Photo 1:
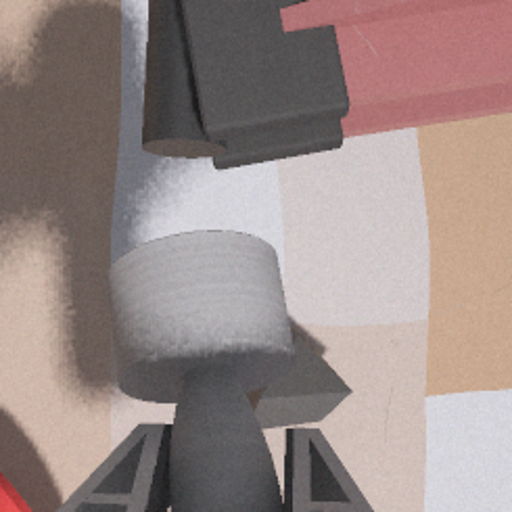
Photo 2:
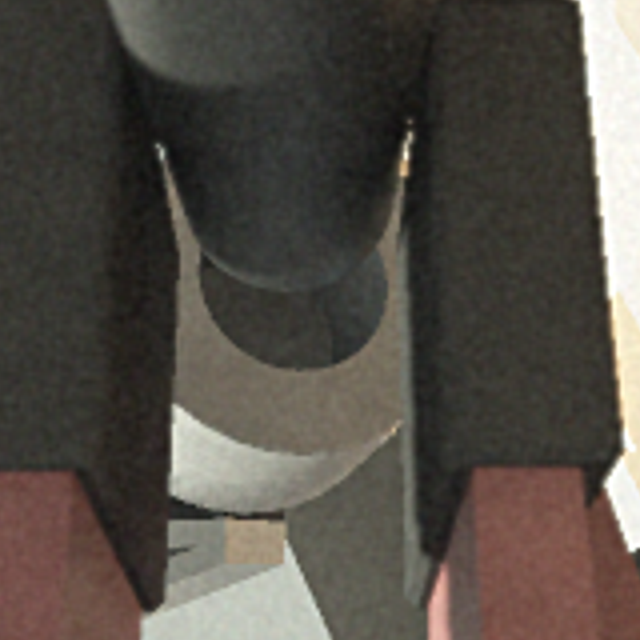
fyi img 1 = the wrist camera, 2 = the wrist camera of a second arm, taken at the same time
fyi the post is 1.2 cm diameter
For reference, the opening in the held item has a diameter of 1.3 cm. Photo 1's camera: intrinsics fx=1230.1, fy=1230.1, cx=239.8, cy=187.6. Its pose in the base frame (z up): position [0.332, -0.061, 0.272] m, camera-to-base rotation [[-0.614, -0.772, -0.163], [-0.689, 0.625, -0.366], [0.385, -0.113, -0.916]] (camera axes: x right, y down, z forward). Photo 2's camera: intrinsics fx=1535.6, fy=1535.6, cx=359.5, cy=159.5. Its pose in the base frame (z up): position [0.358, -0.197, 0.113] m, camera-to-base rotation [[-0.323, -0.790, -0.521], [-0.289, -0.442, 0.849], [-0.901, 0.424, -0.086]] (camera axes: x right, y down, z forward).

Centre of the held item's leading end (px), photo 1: (192, 268)
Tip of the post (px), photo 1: (184, 149)
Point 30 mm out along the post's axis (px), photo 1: (175, 361)
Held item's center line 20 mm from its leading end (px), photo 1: (211, 405)
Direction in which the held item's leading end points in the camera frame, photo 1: [-0.15, -0.88, 0.46]
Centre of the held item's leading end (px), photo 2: (294, 277)
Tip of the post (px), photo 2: (288, 185)
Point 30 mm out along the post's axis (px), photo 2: (295, 286)
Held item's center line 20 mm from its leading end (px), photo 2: (227, 373)
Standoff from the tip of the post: 17 mm
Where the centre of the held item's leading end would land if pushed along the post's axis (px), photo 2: (290, 218)
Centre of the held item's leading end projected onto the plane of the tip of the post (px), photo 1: (197, 149)
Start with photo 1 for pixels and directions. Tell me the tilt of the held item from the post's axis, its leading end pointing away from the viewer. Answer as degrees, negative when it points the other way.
17
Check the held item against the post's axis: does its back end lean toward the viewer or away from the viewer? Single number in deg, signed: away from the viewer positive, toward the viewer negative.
-17
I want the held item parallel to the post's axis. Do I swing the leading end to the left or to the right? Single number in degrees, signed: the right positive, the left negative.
9
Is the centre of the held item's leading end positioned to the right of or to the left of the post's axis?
Right
